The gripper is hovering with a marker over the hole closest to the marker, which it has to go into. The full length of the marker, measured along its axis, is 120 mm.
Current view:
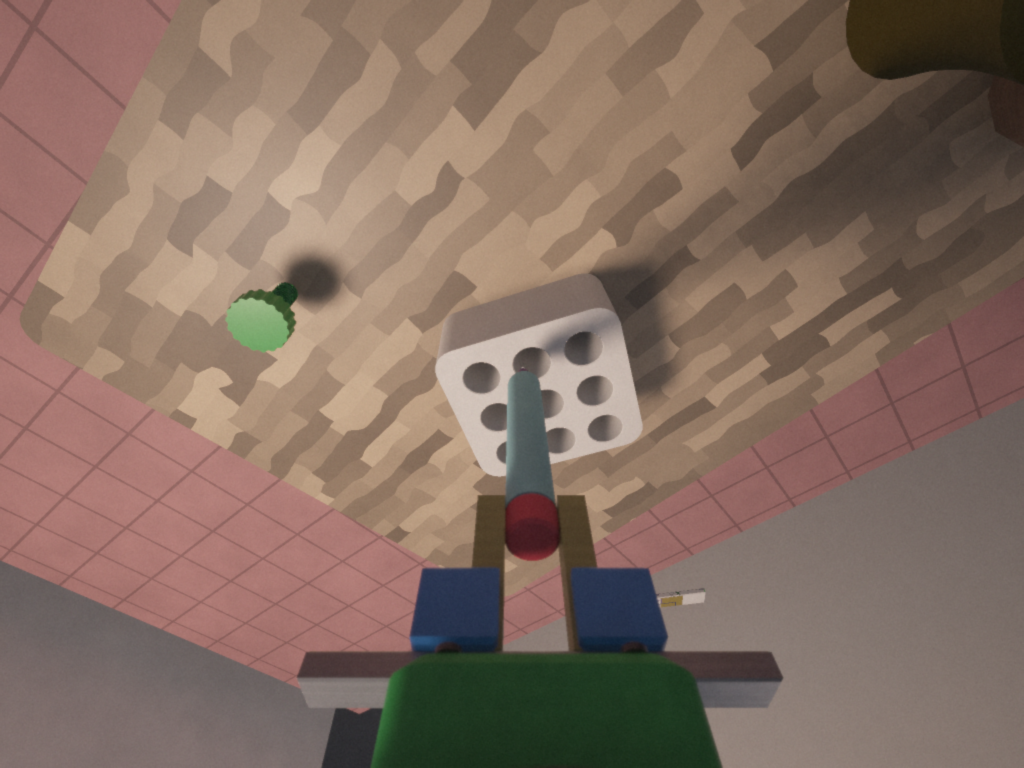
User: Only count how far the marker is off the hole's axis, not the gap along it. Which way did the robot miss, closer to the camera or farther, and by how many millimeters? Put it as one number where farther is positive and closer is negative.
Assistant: -2.7 mm
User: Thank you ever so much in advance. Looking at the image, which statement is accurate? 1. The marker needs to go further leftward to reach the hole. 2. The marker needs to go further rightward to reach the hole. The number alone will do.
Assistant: 2
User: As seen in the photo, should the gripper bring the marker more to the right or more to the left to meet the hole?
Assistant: It should bring it more to the right.
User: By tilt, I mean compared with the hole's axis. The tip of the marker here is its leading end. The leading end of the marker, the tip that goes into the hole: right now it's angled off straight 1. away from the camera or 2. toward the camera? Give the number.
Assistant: 1
